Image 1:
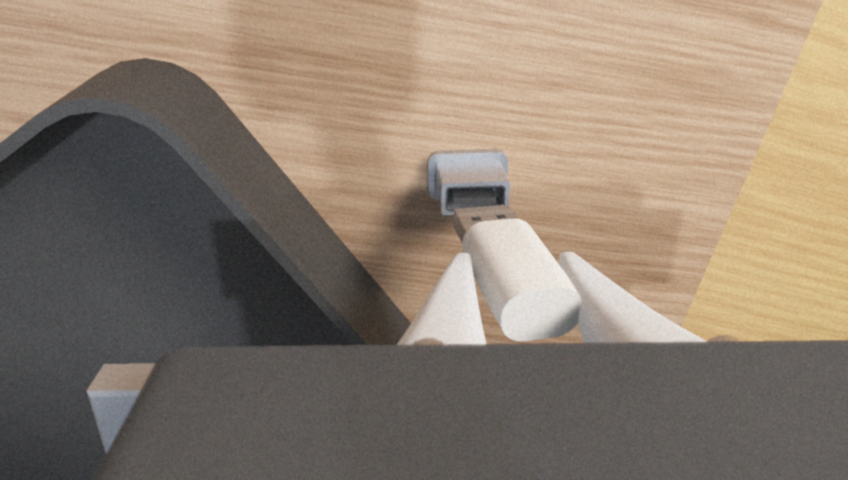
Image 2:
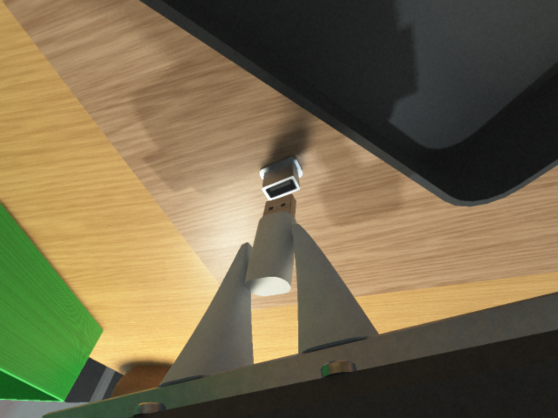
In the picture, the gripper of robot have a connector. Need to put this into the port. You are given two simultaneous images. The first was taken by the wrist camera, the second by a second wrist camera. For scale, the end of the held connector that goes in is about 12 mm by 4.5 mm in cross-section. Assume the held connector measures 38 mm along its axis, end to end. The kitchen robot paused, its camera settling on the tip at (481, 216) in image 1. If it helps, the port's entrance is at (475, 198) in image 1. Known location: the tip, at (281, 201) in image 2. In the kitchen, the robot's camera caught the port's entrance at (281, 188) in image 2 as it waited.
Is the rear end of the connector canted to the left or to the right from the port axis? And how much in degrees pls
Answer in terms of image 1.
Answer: 6° right

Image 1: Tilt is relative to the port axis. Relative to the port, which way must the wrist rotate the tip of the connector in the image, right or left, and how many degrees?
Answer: Right, 6 degrees

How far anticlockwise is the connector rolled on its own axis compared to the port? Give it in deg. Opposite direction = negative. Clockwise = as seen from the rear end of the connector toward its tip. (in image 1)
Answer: 0
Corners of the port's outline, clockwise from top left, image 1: (447, 188), (504, 186), (503, 207), (447, 209)
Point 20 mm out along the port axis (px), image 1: (489, 239)
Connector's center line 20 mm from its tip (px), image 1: (508, 261)
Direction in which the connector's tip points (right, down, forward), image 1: [-0.18, -0.45, 0.87]
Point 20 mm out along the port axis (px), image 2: (280, 219)
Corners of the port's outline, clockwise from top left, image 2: (265, 189), (291, 179), (296, 188), (270, 198)
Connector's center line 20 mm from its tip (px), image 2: (275, 238)
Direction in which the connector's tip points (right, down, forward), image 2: [0.11, -0.69, 0.72]
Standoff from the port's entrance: 9.0 mm
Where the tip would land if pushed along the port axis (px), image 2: (281, 188)
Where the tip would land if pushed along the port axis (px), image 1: (475, 198)
